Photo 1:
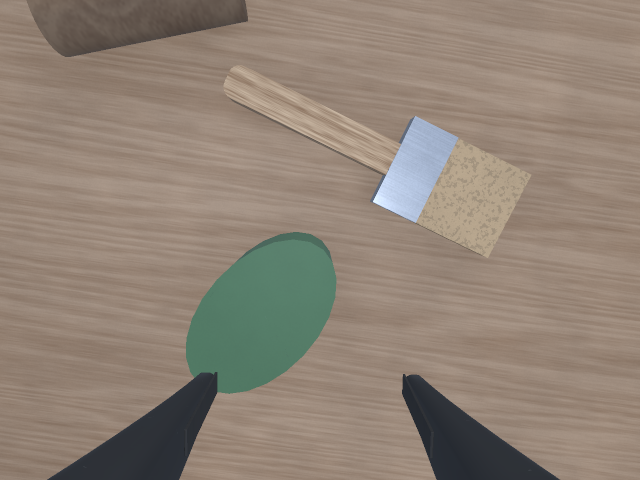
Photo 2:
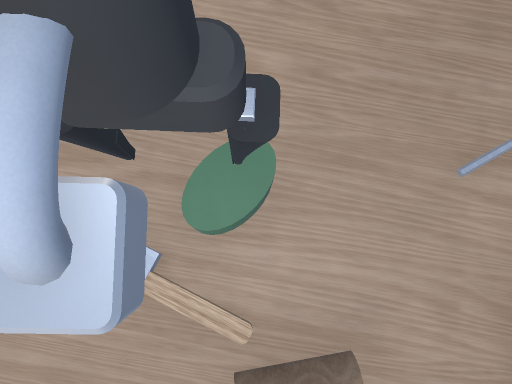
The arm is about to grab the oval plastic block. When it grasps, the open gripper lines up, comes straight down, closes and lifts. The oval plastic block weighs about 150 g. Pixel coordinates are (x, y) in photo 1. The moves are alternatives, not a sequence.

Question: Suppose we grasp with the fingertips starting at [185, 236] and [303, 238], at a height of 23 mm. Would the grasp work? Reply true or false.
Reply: false

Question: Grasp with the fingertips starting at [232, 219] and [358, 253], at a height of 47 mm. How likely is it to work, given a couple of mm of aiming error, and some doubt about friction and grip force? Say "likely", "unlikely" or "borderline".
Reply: unlikely
